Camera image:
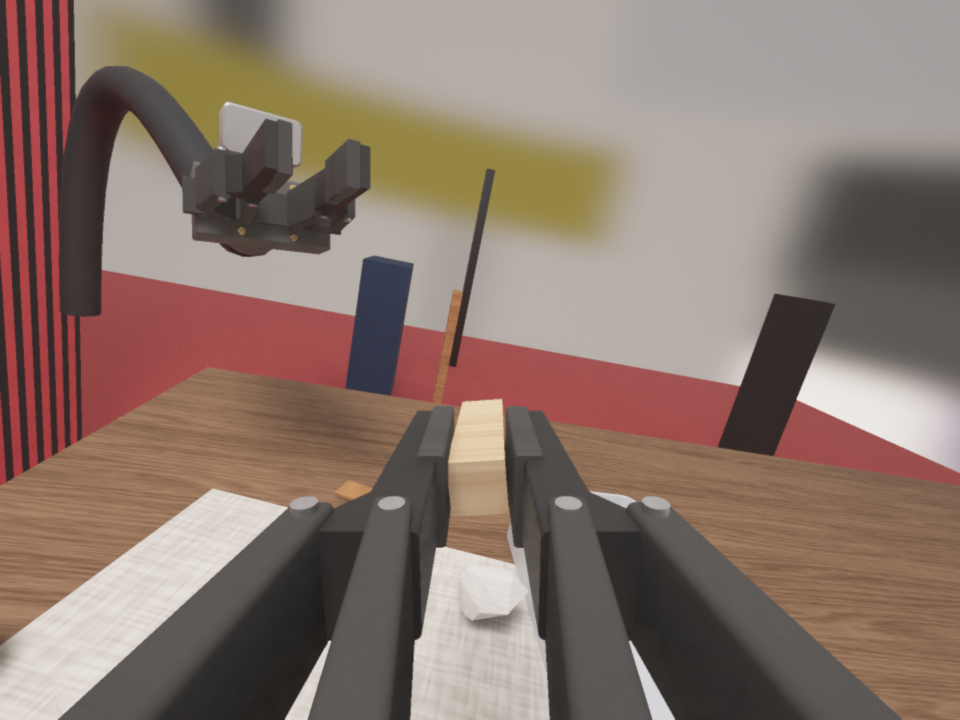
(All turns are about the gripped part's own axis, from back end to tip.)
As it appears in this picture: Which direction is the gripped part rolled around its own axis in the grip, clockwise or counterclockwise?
counterclockwise
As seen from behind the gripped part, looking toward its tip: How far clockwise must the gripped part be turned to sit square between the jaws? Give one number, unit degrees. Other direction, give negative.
+5
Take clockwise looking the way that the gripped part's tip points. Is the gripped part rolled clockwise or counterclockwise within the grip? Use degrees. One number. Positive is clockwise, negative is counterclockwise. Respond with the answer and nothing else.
-5
